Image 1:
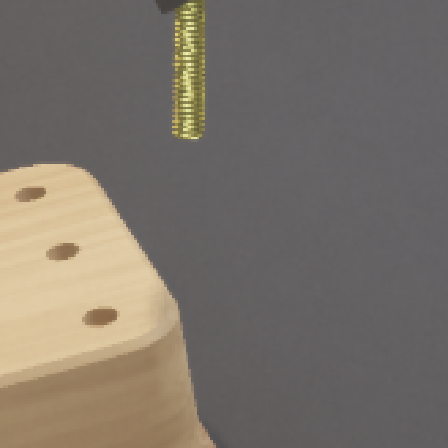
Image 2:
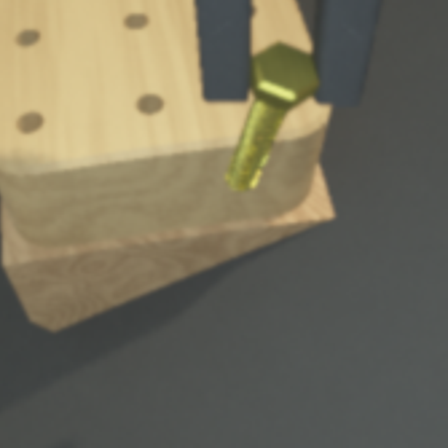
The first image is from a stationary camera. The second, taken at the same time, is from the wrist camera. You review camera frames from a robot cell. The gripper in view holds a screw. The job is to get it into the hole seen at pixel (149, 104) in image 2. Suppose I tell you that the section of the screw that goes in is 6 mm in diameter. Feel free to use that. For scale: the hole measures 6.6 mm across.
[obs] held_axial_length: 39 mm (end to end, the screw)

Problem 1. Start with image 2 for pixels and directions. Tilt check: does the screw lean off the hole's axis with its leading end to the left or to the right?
Left
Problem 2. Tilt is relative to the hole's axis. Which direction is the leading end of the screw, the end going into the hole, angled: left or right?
left
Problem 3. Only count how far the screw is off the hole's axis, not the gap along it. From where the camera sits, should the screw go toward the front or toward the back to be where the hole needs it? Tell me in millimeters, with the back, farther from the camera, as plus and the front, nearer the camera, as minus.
+28 mm
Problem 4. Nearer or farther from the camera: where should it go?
farther
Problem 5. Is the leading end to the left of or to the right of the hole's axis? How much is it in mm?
Right, 19 mm
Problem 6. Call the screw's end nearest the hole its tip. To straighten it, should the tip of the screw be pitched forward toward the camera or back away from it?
The tip should be pitched forward toward the camera.
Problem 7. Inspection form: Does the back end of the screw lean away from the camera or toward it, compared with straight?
The back end leans 10° toward the camera.
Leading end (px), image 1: (188, 135)
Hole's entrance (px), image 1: (63, 251)
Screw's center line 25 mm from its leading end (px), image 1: (190, 9)
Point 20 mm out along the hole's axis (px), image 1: (44, 157)
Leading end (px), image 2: (240, 178)
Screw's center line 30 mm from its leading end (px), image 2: (273, 98)
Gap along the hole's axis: 10 mm
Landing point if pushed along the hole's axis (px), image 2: (237, 206)
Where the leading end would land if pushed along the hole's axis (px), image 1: (196, 180)
